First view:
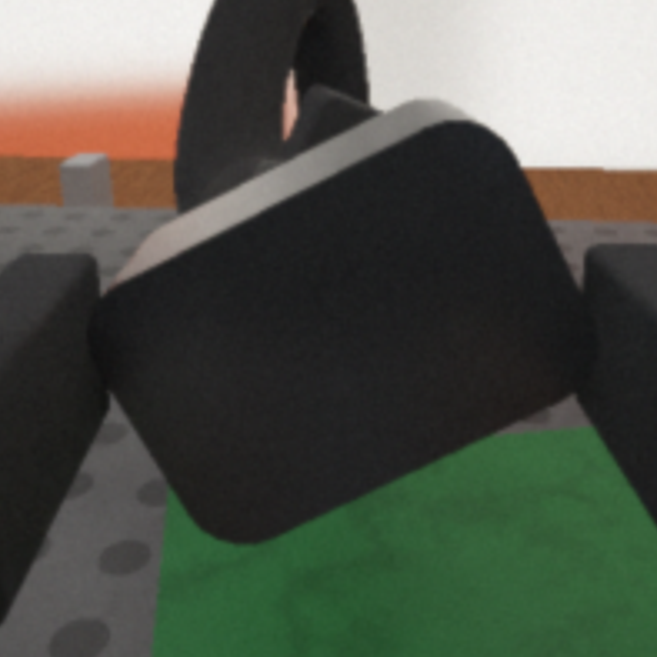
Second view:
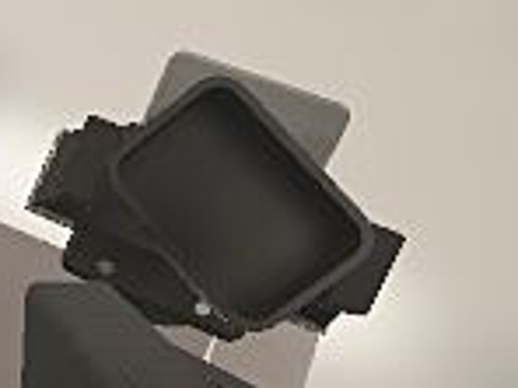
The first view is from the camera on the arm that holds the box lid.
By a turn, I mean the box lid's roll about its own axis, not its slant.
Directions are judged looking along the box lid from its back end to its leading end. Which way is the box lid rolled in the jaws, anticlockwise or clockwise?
anticlockwise
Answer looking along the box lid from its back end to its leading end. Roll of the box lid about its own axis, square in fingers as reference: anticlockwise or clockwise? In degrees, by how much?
26.6° anticlockwise
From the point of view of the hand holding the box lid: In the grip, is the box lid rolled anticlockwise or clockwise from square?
anticlockwise
